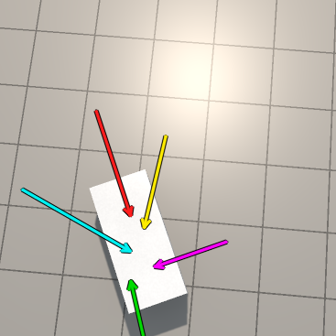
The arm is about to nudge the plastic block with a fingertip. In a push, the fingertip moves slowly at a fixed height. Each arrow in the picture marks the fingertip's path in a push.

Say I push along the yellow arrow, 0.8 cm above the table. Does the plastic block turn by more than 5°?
Yes.
